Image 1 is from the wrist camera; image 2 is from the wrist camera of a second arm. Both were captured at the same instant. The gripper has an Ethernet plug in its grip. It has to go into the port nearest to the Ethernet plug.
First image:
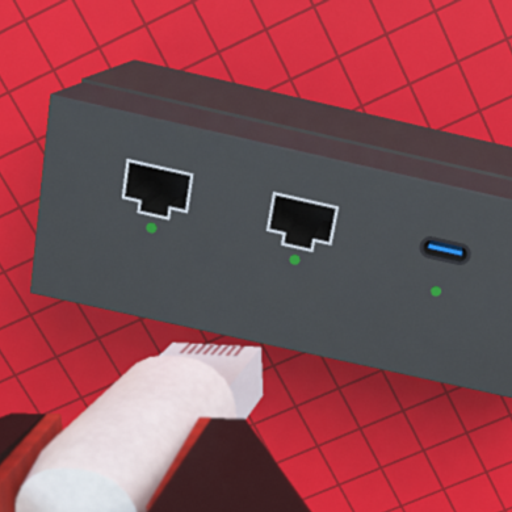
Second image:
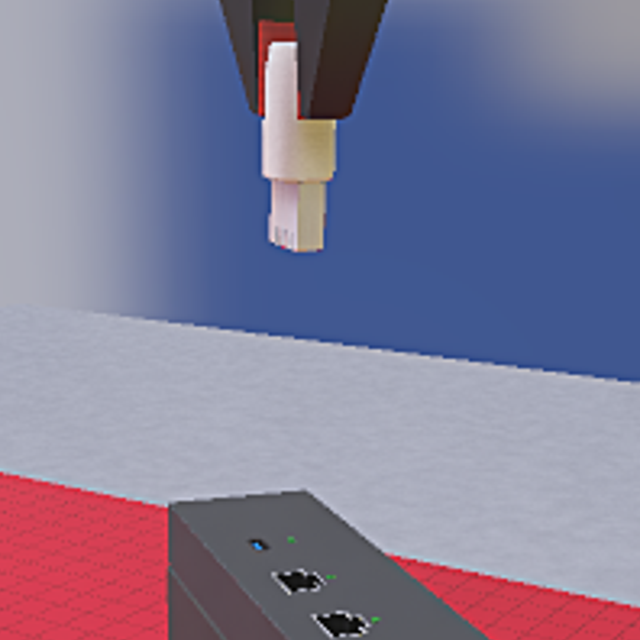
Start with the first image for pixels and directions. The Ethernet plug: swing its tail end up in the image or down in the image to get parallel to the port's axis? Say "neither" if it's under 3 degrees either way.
neither

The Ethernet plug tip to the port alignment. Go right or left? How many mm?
left, 1 mm

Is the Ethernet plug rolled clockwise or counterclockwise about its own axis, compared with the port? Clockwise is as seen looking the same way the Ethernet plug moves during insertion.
counterclockwise
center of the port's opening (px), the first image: [302, 218]
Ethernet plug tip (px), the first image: [218, 368]
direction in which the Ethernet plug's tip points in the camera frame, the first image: [0.10, -0.31, 0.95]
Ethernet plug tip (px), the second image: [296, 246]
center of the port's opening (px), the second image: [296, 581]
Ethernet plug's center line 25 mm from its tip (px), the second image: [299, 130]
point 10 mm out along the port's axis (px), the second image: [296, 541]
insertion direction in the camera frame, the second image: [-0.01, 0.96, 0.27]
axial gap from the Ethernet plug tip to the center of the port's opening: 78 mm
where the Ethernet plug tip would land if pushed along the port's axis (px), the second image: [294, 579]
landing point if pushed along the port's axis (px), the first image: [309, 220]
